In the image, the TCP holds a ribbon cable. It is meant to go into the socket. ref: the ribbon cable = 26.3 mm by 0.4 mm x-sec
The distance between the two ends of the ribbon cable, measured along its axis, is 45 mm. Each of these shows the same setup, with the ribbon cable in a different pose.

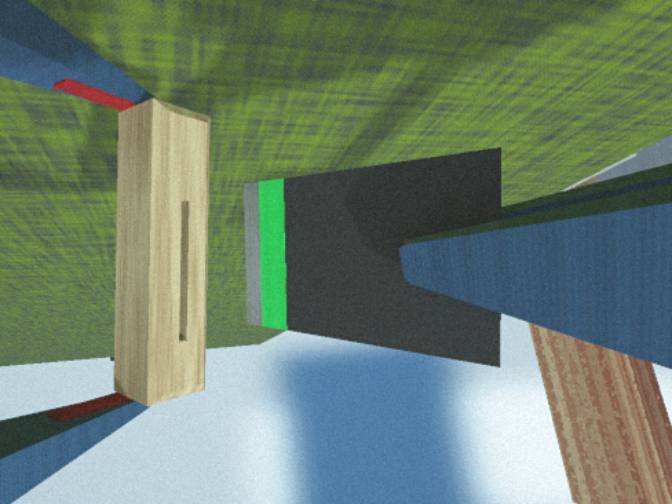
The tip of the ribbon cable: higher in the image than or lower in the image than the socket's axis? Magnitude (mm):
higher, 3.5 mm
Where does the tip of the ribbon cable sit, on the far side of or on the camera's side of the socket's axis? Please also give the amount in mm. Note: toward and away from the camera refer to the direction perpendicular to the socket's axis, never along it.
far side, 5.3 mm
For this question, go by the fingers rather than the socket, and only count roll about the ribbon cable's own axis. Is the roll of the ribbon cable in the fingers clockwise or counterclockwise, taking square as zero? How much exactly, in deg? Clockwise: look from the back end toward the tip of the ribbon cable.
clockwise, 16.9 degrees
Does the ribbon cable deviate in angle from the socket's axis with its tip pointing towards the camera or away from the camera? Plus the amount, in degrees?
0.0 degrees
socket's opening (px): [185, 270]
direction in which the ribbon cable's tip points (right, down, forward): [-0.76, -0.02, 0.65]

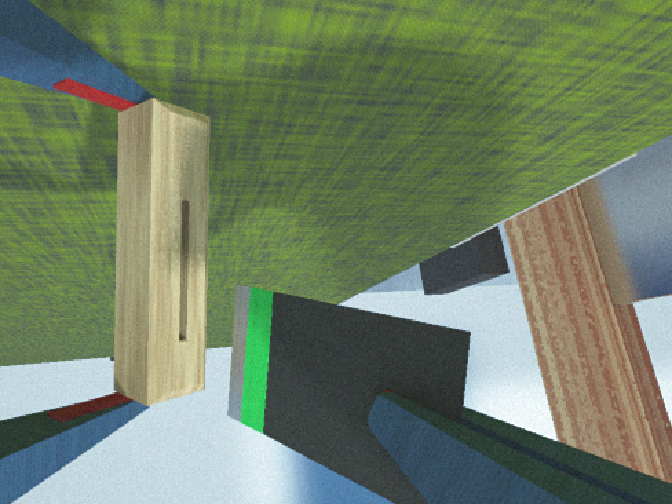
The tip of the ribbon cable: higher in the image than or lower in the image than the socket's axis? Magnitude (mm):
lower, 14.0 mm
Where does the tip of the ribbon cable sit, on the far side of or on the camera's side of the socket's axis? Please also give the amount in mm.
far side, 9.4 mm
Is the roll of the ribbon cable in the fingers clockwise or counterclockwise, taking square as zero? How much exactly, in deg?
0.0 degrees
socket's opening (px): [185, 270]
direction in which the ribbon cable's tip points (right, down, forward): [-0.75, -0.09, 0.66]

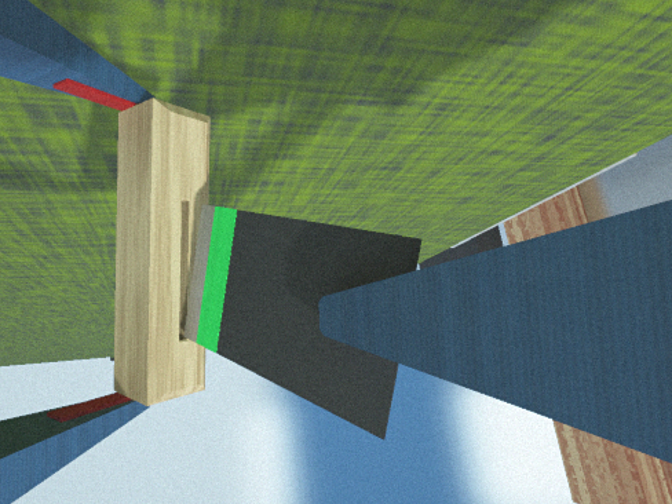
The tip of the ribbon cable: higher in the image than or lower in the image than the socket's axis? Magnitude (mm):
lower, 0.1 mm
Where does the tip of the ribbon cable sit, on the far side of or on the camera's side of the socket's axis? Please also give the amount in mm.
far side, 0.4 mm
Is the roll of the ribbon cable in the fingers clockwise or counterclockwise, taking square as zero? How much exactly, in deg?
clockwise, 0.1 degrees
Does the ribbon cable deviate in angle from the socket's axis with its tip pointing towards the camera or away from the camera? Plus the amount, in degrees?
towards, 0.9 degrees
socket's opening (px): [185, 270]
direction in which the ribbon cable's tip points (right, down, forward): [-0.75, -0.18, 0.64]

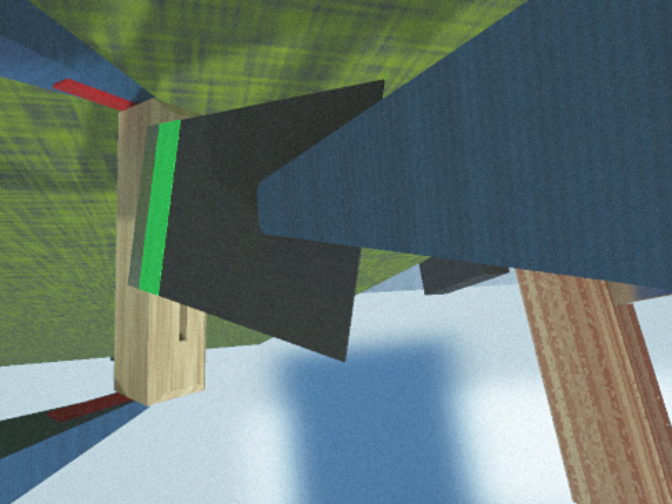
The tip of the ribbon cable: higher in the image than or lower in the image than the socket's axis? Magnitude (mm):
higher, 11.6 mm
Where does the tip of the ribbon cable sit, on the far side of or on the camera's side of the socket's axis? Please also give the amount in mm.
camera's side, 12.6 mm
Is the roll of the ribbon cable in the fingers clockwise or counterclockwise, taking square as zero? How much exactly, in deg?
clockwise, 6.0 degrees
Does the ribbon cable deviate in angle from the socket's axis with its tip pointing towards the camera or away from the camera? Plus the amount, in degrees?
away, 2.8 degrees
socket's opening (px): [185, 270]
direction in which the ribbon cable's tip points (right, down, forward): [-0.72, -0.12, 0.68]

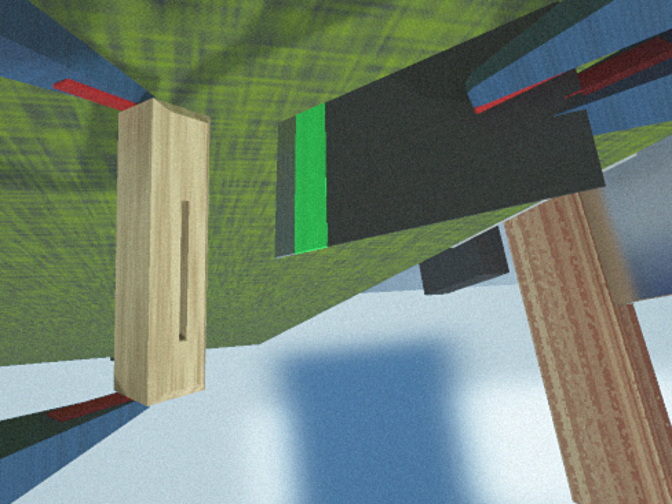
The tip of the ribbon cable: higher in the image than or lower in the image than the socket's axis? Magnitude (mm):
higher, 14.8 mm
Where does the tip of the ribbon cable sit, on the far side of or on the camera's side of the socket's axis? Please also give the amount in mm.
far side, 6.2 mm
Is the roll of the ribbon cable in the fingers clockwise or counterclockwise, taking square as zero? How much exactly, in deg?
counterclockwise, 31.5 degrees
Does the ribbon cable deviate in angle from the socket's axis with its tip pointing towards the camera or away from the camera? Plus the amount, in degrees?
towards, 7.9 degrees
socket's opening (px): [185, 270]
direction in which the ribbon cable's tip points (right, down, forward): [-0.82, 0.17, 0.55]

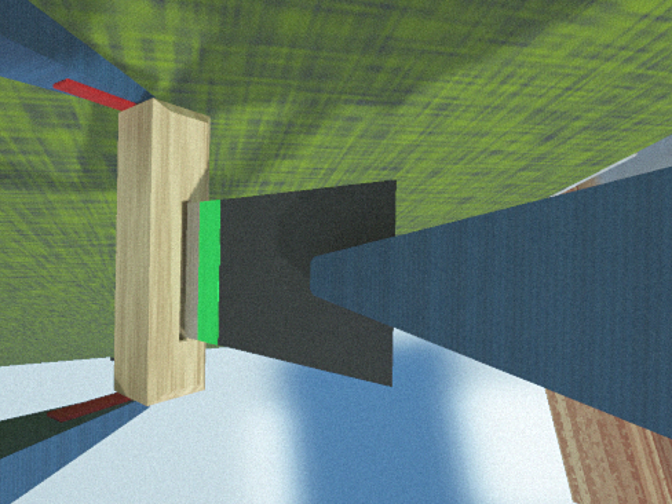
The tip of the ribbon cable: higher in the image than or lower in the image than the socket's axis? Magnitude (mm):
0.0 mm
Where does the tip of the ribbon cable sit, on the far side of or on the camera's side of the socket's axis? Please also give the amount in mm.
0.0 mm
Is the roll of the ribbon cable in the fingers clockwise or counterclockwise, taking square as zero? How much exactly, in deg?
0.0 degrees
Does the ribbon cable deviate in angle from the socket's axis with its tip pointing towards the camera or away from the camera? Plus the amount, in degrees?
0.0 degrees
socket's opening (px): [185, 270]
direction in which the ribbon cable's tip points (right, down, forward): [-0.76, -0.02, 0.65]

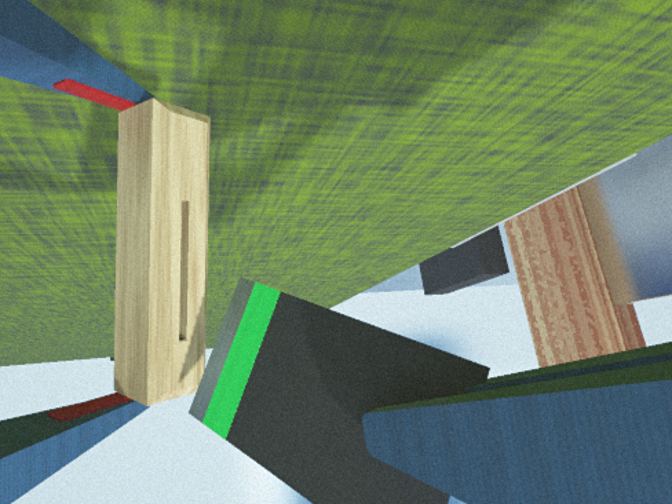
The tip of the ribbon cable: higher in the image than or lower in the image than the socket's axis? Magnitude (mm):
lower, 12.9 mm
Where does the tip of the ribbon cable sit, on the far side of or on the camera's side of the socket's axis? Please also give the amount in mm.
far side, 3.1 mm
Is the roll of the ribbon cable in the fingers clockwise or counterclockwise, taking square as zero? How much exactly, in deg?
clockwise, 17.9 degrees
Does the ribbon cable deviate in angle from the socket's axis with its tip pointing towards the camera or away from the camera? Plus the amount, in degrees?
towards, 4.9 degrees
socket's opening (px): [185, 270]
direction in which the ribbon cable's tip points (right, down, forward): [-0.76, -0.22, 0.61]

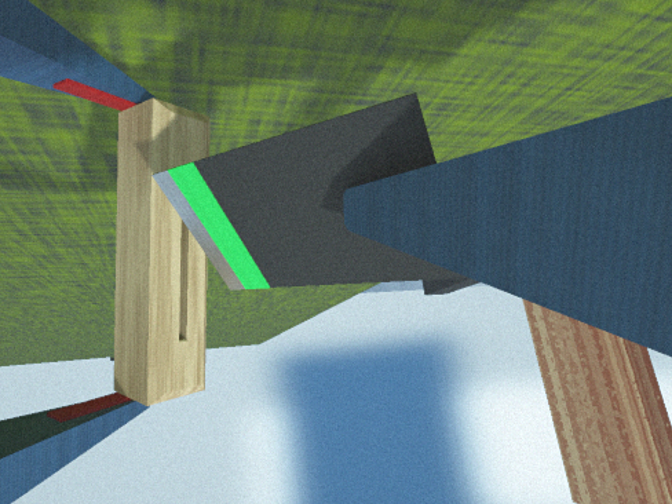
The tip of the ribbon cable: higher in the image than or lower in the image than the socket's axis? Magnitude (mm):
higher, 6.4 mm
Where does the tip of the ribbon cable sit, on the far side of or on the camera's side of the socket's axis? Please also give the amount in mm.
camera's side, 2.8 mm
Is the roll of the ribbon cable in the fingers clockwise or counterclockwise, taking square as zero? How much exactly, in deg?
counterclockwise, 30.4 degrees
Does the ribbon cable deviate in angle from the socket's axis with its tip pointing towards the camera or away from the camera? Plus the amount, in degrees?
towards, 5.7 degrees
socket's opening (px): [185, 270]
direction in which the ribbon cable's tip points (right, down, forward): [-0.81, 0.08, 0.57]
